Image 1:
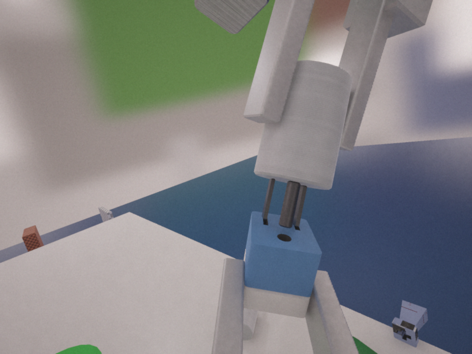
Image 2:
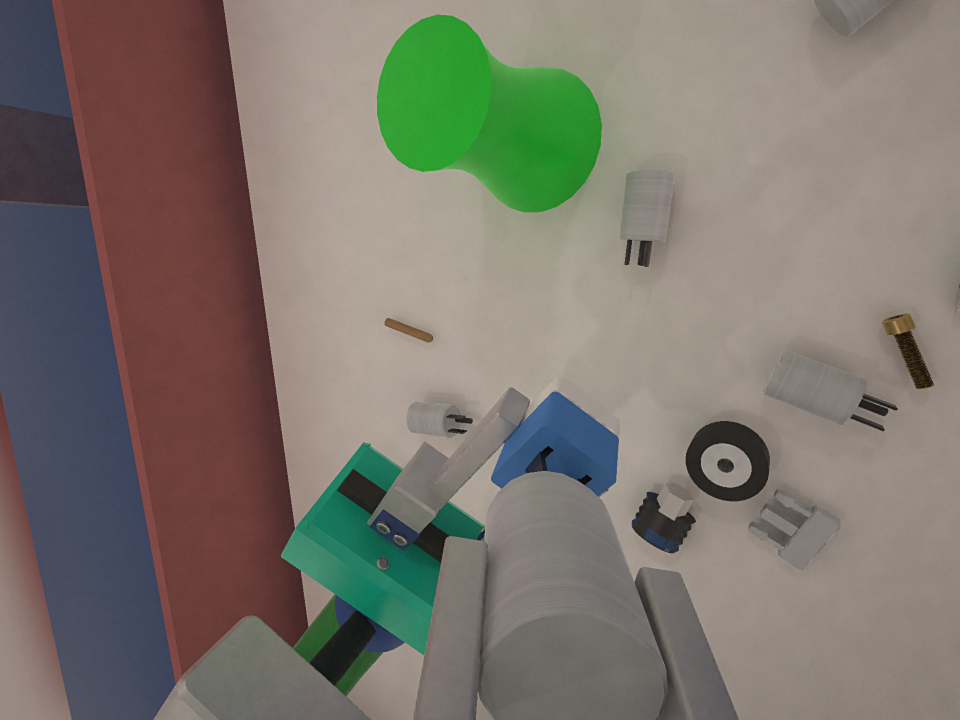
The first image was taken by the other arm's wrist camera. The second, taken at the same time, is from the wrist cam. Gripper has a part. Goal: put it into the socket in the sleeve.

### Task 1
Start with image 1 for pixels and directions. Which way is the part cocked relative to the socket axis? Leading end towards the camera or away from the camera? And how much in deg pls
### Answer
Towards, 19 degrees
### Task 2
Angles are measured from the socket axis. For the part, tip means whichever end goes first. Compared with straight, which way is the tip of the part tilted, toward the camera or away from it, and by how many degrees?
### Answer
Toward the camera, 19°
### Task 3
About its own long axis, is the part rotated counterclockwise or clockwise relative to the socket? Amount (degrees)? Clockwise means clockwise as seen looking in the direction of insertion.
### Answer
0 degrees
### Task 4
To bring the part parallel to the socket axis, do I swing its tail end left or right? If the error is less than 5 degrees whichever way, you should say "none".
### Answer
none
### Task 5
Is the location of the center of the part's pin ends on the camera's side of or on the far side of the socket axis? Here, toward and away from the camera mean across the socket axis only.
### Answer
Camera's side
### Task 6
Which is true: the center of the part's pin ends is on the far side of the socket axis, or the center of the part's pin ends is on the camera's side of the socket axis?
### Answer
Camera's side
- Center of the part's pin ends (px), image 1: [281, 224]
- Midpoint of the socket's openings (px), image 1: [282, 229]
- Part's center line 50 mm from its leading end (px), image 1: [308, 97]
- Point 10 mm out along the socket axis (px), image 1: [287, 206]
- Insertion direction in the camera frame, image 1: [-0.14, 0.96, 0.25]
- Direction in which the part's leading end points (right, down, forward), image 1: [-0.22, 0.97, -0.06]
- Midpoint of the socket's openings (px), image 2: [550, 479]
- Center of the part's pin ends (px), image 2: [542, 488]
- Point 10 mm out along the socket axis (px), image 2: [544, 506]
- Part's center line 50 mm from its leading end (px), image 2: [565, 646]
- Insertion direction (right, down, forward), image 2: [0.28, -0.44, 0.85]
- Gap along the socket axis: 3.1 mm
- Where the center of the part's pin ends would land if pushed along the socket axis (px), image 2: [544, 480]
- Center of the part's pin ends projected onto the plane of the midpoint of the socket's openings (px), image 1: [280, 231]
